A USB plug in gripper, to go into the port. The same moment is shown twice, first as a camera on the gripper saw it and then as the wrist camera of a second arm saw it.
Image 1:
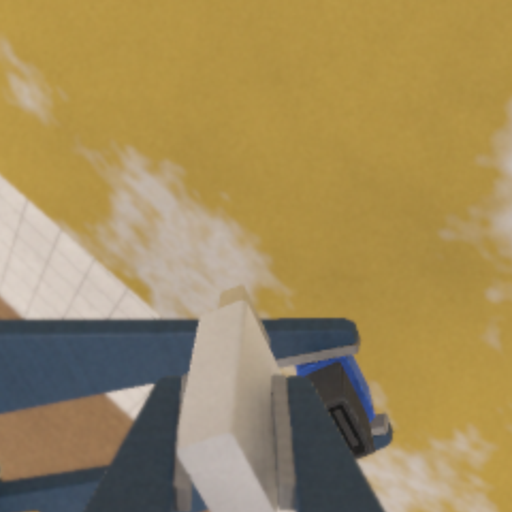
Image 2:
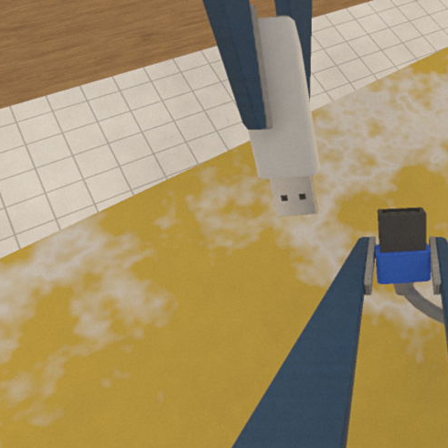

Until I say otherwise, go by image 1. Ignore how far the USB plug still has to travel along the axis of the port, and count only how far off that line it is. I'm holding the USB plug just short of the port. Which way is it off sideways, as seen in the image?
Left.
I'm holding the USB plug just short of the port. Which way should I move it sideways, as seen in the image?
Right.
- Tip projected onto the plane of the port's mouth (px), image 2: [299, 219]
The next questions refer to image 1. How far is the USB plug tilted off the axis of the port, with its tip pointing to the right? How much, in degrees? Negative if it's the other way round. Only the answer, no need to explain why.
3
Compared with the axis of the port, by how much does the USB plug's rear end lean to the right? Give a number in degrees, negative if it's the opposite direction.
-3
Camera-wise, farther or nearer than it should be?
Nearer
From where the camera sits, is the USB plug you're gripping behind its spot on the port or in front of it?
In front
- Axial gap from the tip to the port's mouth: 1.8 mm
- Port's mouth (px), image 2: [401, 210]
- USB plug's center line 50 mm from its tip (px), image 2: [262, 25]
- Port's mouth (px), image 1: [342, 432]
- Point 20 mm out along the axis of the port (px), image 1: [353, 495]
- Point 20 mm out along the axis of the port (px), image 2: [399, 148]
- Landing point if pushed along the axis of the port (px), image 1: [245, 311]
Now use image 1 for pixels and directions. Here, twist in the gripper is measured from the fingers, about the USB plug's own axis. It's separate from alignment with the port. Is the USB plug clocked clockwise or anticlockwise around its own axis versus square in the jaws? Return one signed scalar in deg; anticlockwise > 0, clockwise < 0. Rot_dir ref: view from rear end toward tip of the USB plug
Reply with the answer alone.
24
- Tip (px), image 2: [298, 213]
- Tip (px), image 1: [245, 316]
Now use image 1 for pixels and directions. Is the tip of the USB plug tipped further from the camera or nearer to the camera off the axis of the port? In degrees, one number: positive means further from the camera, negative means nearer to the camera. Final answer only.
2
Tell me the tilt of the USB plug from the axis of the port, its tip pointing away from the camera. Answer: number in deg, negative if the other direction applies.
2
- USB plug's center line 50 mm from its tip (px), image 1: [228, 481]
